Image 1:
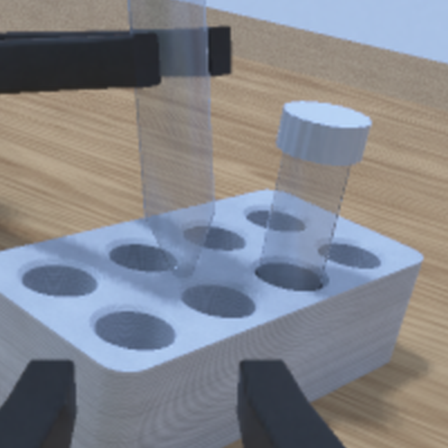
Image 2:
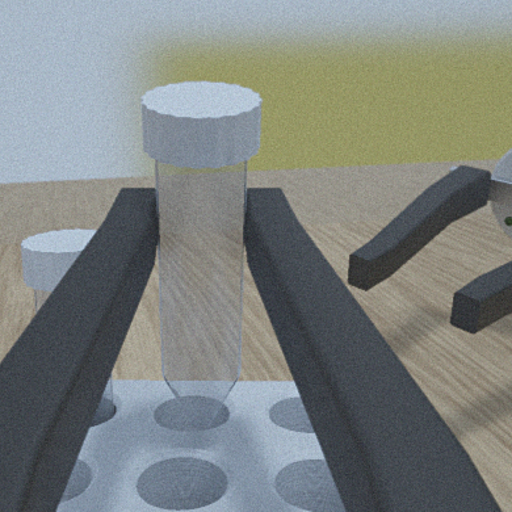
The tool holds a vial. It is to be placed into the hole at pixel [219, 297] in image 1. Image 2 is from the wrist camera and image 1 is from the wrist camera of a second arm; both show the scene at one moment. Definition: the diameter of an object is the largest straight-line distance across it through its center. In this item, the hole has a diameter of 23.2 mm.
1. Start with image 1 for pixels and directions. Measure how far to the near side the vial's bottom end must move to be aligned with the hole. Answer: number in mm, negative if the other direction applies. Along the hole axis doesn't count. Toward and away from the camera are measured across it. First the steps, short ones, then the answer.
Image 1: tip at (183, 275), hole at (219, 297)
Image 2: tip at (201, 422), hole at (191, 408)
Let g be the gap along the axis, d the offset away from image 1's camera, and s the offset to the right in image 1
s ≈ -12.2 mm
In image 1 it looks 4.7 mm out along the axis: 0.9 g + 0.44 d + 0.01 s = 4.7
In image 2 it looks 2.6 mm across the axis (right is positive): -0.82 d - 0.58 s = 2.6
Solving: g = 2.7 mm, d = 5.5 mm
So: 5.5
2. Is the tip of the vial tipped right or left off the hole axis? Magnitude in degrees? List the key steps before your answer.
Tip at (183, 275)
50 mm back along its center line: (173, 109)
If it were straight, that would be at (208, 115)
The difference has a component of 37.2 px left
At about 3.49 px/mm, that's 37.2 / 3.49 = 10.7 mm
Its tail end leans asin(10.7 / 50) = 12° that way, so its tip points right
So: right, 12°
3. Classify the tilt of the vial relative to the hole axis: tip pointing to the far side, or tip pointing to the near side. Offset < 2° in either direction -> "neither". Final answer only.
near side
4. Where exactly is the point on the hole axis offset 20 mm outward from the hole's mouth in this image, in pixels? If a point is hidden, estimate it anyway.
(230, 237)
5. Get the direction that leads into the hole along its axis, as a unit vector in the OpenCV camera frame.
[-0.12, 0.83, 0.54]
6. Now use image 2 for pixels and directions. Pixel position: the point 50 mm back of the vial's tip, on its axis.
(201, 273)
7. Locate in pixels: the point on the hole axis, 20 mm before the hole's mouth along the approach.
(190, 347)
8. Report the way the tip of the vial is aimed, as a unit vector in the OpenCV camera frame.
[0.00, 0.90, 0.44]
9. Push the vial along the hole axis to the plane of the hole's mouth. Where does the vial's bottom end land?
(201, 430)
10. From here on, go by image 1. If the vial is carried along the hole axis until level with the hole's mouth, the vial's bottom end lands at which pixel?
(182, 283)
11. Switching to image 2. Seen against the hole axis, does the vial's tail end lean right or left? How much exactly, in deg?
right, 1°
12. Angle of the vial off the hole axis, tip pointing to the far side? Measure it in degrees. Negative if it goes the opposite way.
15
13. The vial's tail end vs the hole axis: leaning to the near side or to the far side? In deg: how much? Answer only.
near side, 15°
